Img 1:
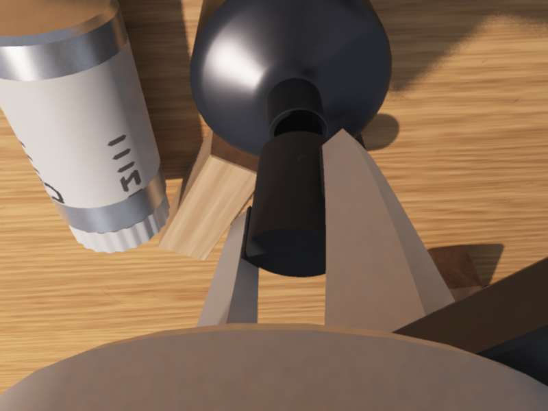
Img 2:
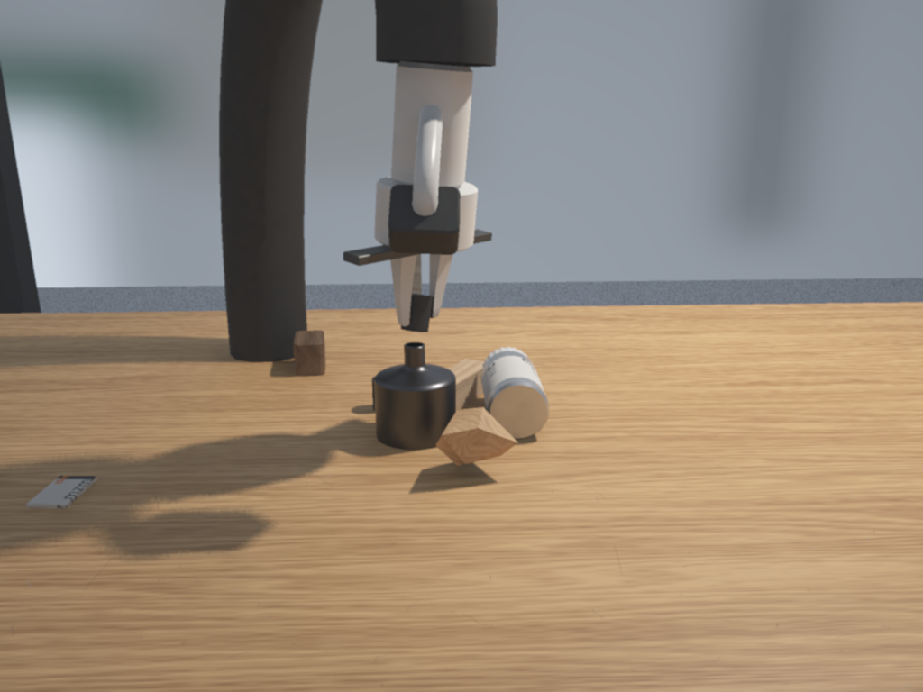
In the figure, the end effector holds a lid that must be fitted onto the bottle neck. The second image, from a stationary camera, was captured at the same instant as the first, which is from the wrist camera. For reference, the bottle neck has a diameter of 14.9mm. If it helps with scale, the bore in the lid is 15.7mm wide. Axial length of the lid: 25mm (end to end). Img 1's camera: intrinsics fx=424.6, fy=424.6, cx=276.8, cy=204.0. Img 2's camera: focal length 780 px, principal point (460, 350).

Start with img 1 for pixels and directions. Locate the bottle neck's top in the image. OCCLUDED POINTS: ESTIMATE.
(298, 134)

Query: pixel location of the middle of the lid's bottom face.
(301, 161)

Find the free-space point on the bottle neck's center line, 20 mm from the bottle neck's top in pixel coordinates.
(305, 189)

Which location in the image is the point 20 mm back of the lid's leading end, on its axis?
(296, 234)

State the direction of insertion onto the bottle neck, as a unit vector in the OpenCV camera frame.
[-0.05, -0.71, 0.70]

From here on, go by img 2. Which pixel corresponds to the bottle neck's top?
(414, 344)

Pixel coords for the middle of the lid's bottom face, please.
(414, 330)

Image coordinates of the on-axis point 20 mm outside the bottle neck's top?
(413, 317)

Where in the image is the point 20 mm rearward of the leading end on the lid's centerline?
(417, 301)

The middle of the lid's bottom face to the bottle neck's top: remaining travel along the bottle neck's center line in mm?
11 mm

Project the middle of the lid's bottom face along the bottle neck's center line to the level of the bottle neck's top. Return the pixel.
(414, 344)

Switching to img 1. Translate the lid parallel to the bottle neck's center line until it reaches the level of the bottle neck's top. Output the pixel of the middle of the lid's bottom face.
(297, 134)

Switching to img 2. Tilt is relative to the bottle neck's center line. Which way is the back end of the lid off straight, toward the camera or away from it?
Away from the camera, by 8.8°.

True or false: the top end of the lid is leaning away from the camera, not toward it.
True

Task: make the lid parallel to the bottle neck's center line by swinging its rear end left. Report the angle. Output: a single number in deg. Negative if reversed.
+7.8
